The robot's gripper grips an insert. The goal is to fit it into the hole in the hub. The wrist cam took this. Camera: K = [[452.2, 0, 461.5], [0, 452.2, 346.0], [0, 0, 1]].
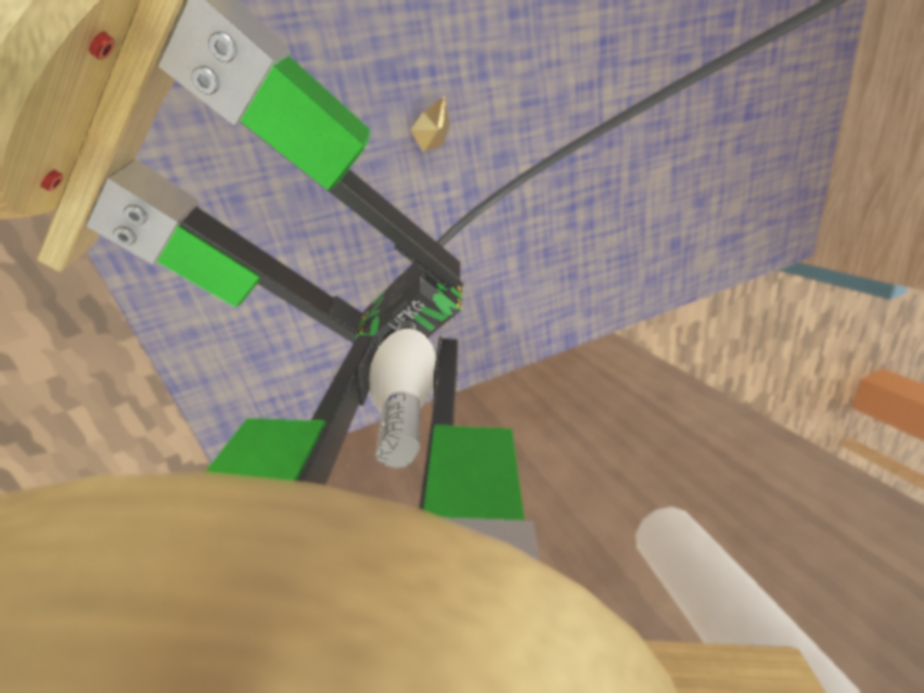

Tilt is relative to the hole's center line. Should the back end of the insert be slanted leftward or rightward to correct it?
It should be slanted leftward.
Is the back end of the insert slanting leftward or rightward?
It slants rightward.
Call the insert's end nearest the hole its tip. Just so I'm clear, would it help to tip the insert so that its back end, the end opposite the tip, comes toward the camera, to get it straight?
No
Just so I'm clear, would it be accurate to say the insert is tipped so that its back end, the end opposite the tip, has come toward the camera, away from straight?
Yes
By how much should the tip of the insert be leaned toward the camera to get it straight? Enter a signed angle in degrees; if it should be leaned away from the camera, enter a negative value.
8°
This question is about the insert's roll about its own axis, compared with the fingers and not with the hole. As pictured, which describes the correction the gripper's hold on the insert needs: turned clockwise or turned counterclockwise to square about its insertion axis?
It needs to be turned counterclockwise.
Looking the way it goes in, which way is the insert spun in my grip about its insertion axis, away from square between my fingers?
Clockwise
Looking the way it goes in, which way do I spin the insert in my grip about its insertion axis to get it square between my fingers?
Counterclockwise
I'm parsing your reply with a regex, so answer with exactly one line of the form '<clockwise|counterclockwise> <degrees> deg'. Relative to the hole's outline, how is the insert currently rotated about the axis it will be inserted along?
counterclockwise 17 deg
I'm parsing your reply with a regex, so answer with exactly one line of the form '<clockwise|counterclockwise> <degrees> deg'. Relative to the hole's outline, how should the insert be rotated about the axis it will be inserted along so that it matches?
clockwise 17 deg
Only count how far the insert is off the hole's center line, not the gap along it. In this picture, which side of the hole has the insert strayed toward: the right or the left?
It has strayed toward the right.
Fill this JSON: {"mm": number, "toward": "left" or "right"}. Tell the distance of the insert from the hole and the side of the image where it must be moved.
{"mm": 2.8, "toward": "left"}
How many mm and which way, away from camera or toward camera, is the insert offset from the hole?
4.8 mm toward the camera.
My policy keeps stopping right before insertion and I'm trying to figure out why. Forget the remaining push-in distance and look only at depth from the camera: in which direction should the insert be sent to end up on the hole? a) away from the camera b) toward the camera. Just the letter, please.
a
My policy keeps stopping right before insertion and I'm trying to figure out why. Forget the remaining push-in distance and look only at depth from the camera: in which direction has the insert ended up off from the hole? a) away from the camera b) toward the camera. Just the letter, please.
b
